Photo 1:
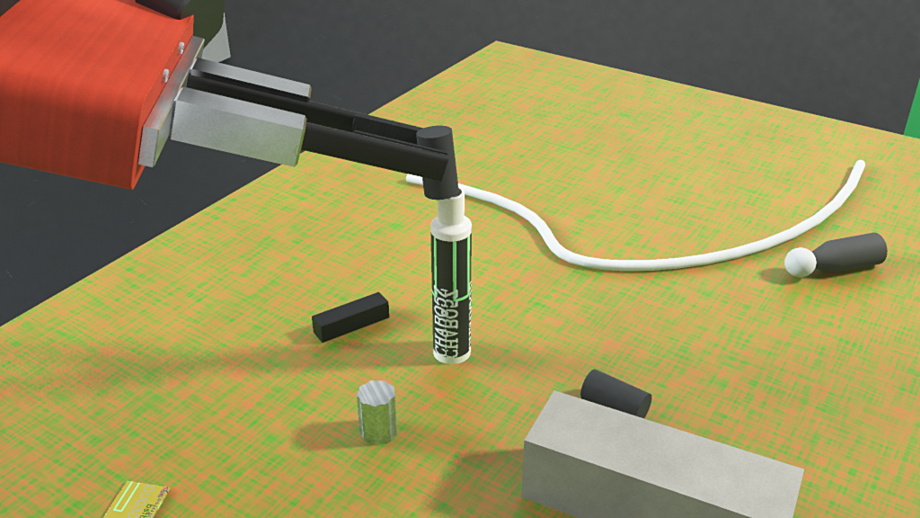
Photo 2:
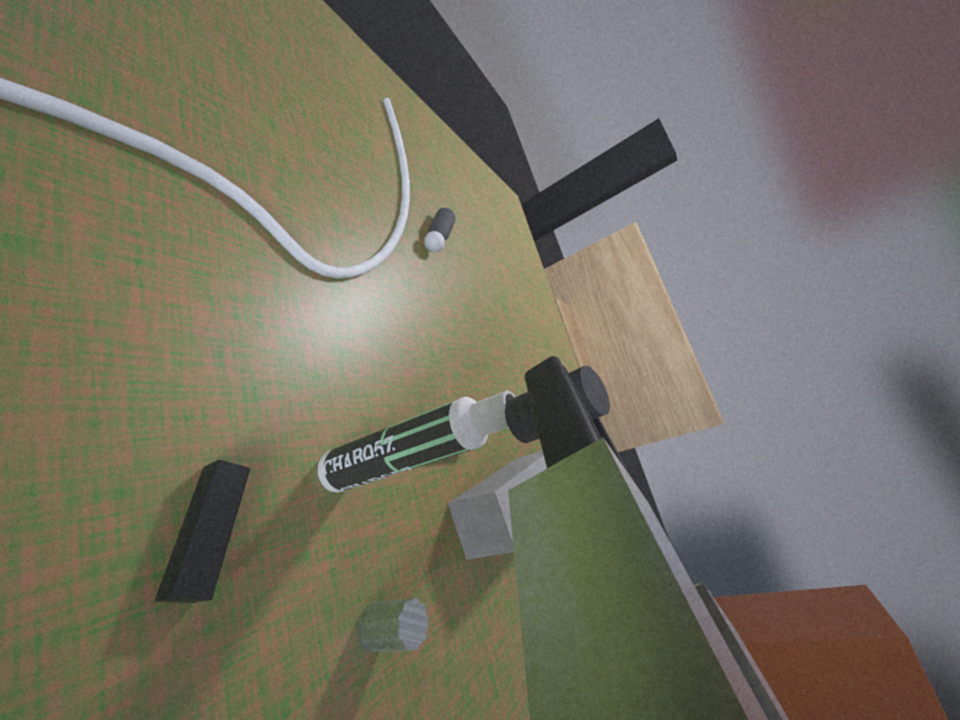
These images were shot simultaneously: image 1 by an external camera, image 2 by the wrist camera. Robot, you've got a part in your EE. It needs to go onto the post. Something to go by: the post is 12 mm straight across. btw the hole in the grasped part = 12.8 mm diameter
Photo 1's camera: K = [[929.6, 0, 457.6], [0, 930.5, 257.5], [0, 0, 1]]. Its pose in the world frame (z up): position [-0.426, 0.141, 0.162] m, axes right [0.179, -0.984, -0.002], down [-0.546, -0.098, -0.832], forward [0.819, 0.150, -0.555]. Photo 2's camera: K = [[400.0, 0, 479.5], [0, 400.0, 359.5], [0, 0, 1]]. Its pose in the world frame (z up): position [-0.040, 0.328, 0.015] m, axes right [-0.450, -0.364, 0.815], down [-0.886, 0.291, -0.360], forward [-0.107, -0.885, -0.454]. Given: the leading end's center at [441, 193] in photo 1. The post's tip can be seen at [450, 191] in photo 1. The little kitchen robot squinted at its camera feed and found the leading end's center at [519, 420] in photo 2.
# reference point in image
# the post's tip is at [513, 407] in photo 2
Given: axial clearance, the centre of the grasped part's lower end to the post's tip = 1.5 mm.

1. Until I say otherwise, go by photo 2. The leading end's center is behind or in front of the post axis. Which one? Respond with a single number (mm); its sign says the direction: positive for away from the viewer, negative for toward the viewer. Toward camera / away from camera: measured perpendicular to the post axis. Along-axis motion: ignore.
-2
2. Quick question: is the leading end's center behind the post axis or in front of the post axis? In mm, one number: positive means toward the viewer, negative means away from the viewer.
2
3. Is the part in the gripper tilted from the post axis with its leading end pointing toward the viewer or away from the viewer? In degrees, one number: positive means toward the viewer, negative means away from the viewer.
-8
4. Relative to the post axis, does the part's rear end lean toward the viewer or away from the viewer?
toward
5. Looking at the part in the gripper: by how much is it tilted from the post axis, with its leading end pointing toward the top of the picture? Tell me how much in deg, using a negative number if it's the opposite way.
-3
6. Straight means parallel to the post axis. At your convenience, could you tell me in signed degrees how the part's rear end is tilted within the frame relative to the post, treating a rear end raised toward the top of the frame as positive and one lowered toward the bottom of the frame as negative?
+3°
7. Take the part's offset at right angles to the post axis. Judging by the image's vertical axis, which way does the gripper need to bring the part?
Up
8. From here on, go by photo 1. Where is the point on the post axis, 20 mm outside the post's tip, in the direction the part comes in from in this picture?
[450, 151]
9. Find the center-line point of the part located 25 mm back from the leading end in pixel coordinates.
[435, 139]
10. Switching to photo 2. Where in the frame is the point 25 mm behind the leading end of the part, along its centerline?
[585, 393]
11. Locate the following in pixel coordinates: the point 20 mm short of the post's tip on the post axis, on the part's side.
[567, 387]
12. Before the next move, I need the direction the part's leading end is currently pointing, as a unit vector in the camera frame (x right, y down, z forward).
[-0.72, 0.40, 0.57]
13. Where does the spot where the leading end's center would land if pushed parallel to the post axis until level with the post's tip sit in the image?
[515, 422]
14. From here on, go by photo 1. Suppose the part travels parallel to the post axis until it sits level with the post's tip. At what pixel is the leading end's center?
[441, 195]
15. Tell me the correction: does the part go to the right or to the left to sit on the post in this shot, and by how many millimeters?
To the right, 4 millimeters
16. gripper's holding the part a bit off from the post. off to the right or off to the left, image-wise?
to the left
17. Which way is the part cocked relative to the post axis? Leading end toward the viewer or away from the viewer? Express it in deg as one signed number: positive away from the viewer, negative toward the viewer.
-7
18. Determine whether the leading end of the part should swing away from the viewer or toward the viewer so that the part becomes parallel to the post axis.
away
